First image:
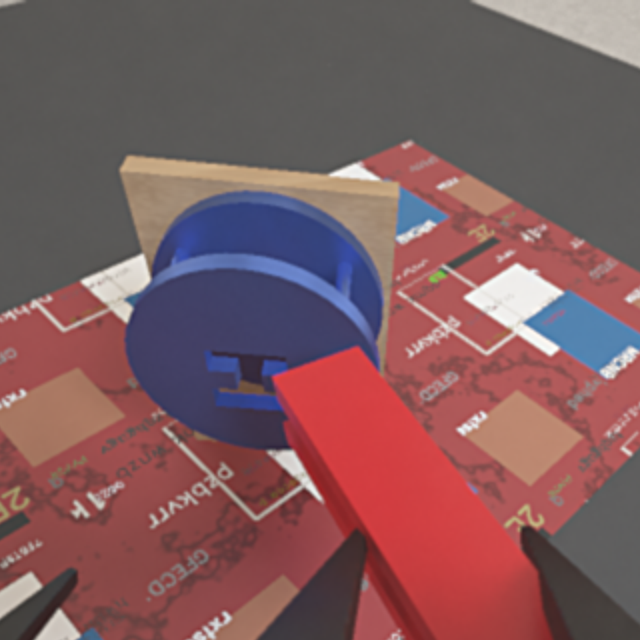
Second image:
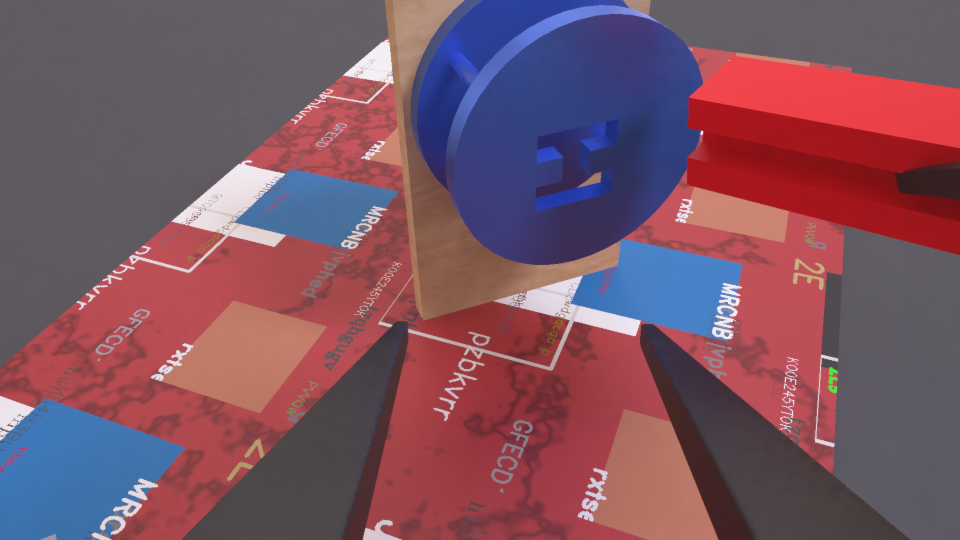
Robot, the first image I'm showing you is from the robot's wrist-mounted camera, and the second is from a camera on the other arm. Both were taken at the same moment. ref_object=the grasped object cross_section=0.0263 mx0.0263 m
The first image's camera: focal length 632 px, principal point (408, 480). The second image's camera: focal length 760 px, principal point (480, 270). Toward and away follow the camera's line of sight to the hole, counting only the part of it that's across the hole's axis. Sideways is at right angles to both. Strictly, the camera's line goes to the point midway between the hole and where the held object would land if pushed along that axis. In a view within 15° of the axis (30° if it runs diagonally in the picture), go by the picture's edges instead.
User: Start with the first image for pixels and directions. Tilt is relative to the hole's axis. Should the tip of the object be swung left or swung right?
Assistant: It should be swung right.

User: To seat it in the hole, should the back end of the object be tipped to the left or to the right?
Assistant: left

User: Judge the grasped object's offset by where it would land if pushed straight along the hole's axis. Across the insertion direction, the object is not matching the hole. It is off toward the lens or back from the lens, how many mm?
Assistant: Toward the lens, 26 mm.

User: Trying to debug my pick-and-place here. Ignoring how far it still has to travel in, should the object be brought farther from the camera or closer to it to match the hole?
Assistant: Farther

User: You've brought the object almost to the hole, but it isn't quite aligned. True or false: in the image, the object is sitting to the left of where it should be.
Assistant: False

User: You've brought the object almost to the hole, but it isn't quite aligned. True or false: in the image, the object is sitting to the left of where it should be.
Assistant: False

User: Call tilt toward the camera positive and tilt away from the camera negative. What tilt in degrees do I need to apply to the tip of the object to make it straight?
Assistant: +13°

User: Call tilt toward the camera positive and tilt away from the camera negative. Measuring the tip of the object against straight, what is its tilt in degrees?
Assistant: -13°

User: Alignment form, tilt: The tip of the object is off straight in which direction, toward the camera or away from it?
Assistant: The tip is off straight by 13° away from the camera.

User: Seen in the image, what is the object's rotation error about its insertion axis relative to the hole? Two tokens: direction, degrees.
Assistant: anticlockwise 5

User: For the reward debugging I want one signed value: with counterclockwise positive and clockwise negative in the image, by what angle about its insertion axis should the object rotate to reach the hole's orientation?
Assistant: -5°
